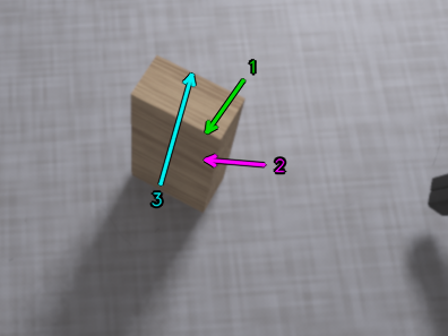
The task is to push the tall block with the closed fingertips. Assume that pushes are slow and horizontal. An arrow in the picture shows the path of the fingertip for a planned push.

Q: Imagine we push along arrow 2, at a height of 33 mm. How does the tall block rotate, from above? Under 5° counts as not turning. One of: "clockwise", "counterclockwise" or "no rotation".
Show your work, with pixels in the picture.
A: The push goes from (263, 164) to (205, 159).
In the picture, it goes mostly left.
The center of mass is at (182, 140). Projected to the push's height, it's at (179, 157).
The push's line passes through the center of mass.
Pushing left, through the center of mass, slides it with almost no turn.
Answer: no rotation
